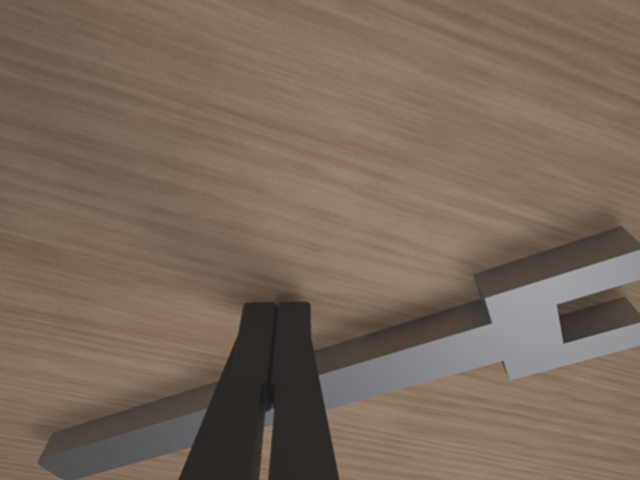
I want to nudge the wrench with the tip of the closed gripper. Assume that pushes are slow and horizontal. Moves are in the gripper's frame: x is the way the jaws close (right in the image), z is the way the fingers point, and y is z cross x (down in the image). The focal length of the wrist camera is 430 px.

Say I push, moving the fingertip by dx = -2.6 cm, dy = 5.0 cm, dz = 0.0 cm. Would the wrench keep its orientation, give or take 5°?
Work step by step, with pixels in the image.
The push goes from (278, 316) to (208, 425).
In the image, it goes mostly down.
The center of mass is at (326, 378).
The push's line passes left of the center of mass.
Pushing down, left of the center of mass, turns it counterclockwise.
Answer: No.
